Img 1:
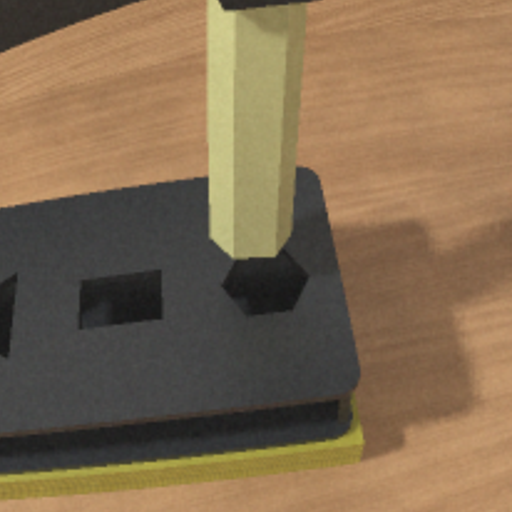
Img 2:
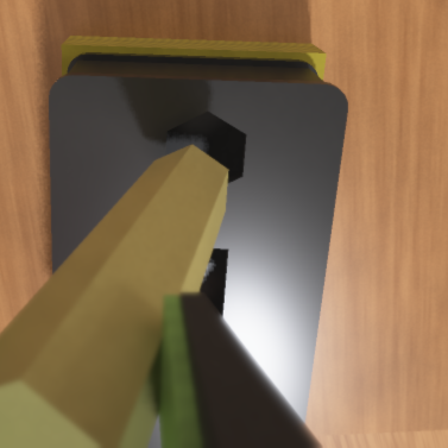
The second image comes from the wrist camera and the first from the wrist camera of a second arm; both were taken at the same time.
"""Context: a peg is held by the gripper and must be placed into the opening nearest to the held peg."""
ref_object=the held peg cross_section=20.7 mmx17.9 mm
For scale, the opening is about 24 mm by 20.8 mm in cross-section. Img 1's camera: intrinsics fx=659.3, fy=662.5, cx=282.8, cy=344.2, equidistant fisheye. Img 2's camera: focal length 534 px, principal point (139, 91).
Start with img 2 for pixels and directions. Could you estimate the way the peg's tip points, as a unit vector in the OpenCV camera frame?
[0.27, -0.15, 0.95]

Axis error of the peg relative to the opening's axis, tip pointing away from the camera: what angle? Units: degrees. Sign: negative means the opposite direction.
8

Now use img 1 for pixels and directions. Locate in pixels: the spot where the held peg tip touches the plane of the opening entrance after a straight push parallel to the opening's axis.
(254, 268)

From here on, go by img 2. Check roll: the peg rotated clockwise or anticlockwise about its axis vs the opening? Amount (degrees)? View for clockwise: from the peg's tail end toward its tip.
0 deg

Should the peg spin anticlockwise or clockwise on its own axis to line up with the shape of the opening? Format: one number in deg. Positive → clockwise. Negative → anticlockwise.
0

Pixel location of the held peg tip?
(189, 185)

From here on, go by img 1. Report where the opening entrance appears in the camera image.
(265, 280)

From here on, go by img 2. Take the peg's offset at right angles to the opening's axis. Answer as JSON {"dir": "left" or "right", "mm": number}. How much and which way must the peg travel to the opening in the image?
{"dir": "right", "mm": 5.0}

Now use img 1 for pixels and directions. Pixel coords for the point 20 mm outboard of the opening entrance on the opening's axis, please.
(261, 233)

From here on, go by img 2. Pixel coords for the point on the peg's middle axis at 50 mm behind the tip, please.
(129, 290)

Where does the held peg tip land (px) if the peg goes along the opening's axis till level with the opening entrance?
(187, 162)

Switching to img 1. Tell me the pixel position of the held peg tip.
(250, 235)

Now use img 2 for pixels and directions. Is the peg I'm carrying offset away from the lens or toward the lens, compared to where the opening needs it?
It's offset away from the lens.

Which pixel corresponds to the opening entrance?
(205, 154)

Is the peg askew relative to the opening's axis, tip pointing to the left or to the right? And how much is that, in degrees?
right, 12 deg

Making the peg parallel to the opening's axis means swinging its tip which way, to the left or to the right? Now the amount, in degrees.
left, 12 deg

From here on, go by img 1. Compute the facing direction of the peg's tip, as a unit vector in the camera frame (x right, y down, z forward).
[-0.05, 0.69, 0.72]

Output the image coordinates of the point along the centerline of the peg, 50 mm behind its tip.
(256, 48)

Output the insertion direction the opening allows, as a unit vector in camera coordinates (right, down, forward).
[0.02, 0.50, 0.87]
